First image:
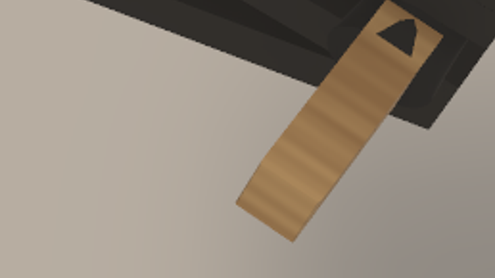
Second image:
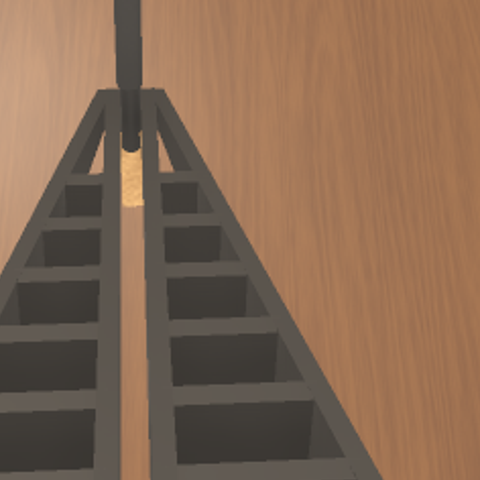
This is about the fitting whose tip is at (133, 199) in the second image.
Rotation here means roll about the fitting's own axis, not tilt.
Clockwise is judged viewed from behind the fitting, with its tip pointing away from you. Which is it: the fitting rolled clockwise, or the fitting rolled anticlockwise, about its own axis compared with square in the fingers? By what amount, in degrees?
1° clockwise

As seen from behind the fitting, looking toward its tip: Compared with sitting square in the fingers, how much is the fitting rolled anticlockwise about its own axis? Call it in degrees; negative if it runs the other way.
-1

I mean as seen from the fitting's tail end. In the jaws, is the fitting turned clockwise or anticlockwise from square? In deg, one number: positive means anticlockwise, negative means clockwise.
-1

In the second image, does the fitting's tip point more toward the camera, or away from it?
Away
